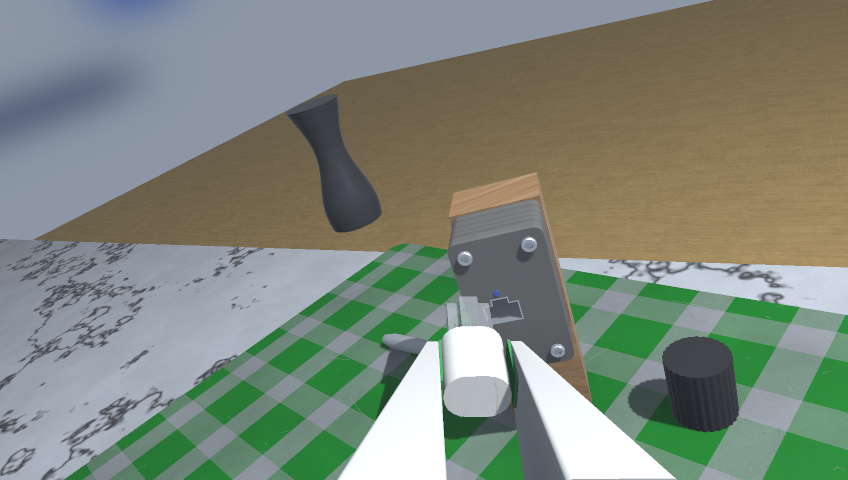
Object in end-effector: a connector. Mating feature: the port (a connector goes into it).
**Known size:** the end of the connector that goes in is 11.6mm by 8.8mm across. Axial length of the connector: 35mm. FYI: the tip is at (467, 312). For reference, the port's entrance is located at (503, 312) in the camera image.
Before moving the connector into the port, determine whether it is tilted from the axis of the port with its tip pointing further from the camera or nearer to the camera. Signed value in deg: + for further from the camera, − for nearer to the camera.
+1.0

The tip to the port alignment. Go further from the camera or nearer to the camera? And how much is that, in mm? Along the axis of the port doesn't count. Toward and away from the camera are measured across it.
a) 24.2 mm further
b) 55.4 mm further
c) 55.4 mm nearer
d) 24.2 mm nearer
a

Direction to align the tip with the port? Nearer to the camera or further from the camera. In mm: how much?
further, 24.2 mm

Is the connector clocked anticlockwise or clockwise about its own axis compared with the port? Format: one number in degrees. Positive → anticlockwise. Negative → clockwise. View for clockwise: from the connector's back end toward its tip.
-17.4

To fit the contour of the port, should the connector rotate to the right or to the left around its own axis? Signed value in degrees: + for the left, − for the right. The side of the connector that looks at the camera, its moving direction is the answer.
+17.4

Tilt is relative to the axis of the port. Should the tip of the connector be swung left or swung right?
It should be swung right.
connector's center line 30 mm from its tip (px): (475, 382)
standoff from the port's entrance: 37.2 mm
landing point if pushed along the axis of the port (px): (473, 250)
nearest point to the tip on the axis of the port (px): (502, 383)
